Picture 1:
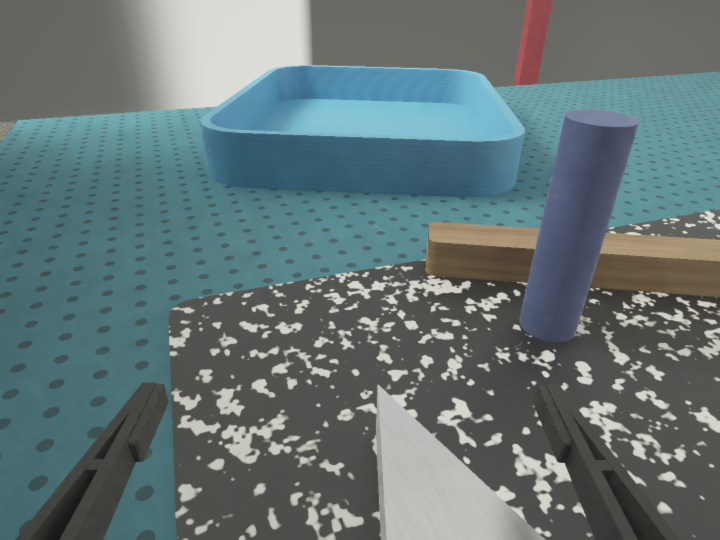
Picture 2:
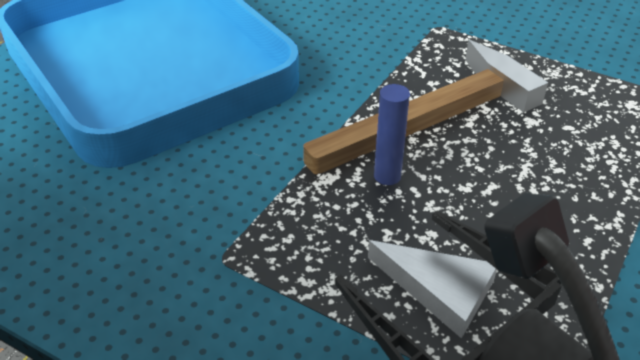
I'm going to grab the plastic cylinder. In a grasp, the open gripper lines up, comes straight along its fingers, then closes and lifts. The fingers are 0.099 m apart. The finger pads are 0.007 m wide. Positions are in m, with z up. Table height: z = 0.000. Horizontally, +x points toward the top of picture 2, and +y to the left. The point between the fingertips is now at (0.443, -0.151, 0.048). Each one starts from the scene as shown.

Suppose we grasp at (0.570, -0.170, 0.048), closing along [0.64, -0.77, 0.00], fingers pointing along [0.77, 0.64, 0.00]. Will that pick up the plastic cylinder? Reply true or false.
false

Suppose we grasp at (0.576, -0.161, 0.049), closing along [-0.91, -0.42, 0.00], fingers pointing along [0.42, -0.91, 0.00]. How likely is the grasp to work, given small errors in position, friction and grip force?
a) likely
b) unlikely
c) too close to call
a

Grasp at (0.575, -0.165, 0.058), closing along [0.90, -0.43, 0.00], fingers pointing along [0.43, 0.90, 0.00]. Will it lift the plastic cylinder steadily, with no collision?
Yes.

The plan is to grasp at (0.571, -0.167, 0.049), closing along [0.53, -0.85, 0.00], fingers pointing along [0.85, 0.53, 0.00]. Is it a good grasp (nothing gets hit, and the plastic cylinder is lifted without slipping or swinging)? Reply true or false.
false

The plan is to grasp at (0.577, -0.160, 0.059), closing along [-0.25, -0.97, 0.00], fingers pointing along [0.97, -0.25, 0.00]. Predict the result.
It's held firmly, and lifts cleanly.

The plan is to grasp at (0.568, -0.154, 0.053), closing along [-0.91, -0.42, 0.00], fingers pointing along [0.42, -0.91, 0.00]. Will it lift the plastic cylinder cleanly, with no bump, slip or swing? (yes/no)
no

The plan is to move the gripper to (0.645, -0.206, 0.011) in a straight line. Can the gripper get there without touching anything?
No

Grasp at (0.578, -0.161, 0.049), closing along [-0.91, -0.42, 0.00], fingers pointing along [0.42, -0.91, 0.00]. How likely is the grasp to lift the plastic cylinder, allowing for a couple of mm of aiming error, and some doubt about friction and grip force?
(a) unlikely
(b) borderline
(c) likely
b
